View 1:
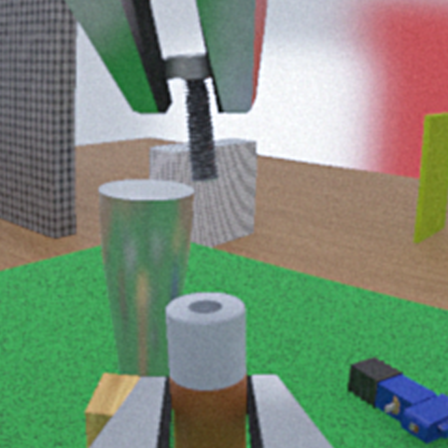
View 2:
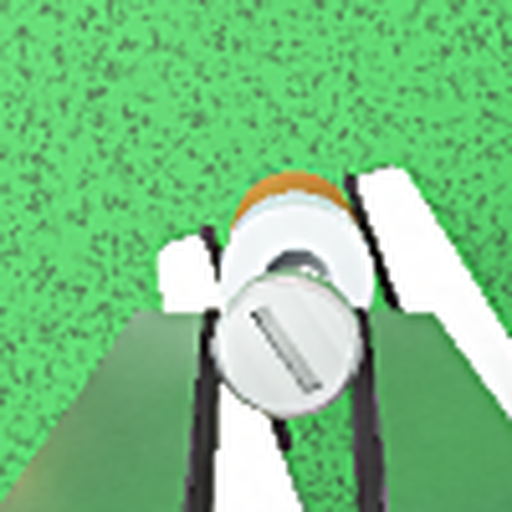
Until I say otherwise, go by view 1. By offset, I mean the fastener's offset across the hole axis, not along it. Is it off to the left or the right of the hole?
right

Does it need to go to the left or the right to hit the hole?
left

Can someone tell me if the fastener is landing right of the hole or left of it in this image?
It's landing right of it.

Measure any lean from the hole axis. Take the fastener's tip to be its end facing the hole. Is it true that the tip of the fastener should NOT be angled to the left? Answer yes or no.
no

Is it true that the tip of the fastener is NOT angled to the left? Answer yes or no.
yes

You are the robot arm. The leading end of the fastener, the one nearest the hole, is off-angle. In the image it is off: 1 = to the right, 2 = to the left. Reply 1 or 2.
1

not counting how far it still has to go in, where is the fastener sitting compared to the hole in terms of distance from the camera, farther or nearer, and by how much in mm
farther, 2.1 mm

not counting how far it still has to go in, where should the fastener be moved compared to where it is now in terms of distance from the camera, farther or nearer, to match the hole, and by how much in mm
nearer, 2.1 mm
